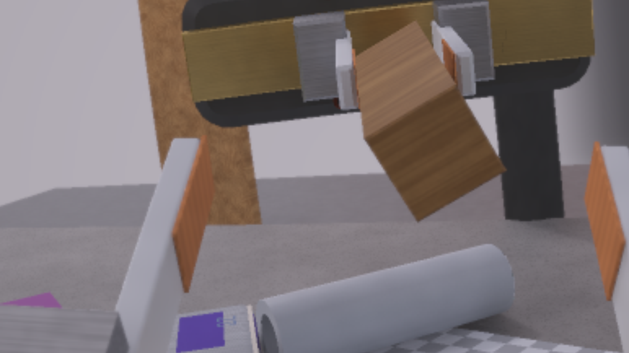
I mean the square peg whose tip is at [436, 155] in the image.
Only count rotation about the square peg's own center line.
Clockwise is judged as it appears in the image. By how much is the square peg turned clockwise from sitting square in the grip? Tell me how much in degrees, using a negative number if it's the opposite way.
-25
